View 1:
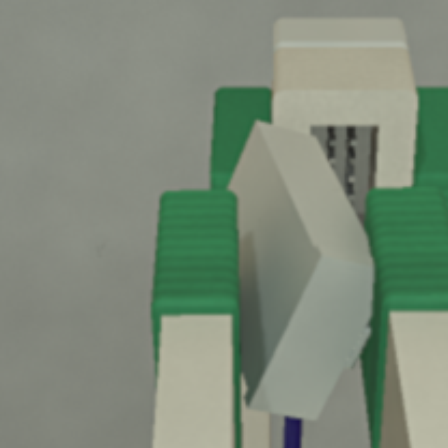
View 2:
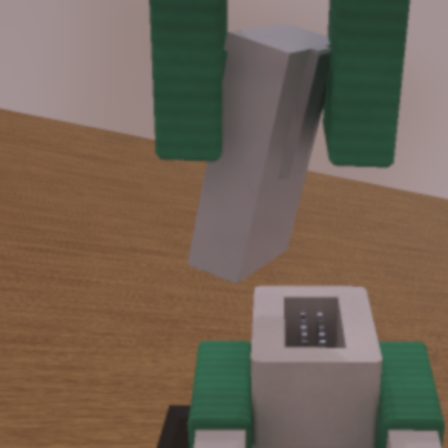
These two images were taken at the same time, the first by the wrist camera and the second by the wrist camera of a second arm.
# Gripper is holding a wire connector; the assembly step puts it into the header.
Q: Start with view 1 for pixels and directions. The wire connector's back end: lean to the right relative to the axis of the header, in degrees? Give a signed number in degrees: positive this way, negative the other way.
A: 13.1
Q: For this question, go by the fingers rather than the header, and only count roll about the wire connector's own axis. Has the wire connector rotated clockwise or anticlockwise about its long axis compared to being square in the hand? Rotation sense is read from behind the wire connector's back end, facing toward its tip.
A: Clockwise
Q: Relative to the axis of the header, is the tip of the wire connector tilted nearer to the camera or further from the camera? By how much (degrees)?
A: 3.0° nearer
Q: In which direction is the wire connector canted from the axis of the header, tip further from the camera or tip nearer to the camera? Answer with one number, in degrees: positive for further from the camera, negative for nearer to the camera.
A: -3.0
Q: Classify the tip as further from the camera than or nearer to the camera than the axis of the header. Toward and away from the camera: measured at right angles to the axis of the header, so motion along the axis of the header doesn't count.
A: Nearer
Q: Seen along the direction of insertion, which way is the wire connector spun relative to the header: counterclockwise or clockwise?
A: It's spun clockwise.
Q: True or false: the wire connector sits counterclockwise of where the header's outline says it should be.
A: False.
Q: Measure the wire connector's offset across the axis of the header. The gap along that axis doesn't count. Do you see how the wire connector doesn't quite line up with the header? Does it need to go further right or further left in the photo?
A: It needs to go further right.
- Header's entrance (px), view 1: [342, 194]
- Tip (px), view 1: [256, 193]
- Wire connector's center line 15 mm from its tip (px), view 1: [285, 264]
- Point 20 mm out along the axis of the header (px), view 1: [348, 281]
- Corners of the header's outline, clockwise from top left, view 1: [310, 125], [378, 125], [371, 258], [307, 258]
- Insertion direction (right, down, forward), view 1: [0.01, -0.62, 0.78]
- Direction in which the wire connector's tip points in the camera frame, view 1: [-0.22, -0.64, 0.74]
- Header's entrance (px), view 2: [313, 320]
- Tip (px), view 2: [239, 258]
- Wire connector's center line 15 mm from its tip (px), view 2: [263, 152]
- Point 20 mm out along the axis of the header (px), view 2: [317, 176]
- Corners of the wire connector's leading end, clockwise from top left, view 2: [187, 265], [241, 234], [286, 251], [237, 285]
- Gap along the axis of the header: 7.6 mm
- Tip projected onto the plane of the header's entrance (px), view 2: [240, 309]
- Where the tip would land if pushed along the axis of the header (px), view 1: [257, 163]
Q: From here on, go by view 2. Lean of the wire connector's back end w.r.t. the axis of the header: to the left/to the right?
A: Right
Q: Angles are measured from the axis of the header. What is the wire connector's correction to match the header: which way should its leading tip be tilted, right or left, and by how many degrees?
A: Right, 13.2 degrees
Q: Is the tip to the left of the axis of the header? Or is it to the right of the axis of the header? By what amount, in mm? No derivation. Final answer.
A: 10.5 mm left
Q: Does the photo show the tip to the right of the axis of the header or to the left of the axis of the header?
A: Left
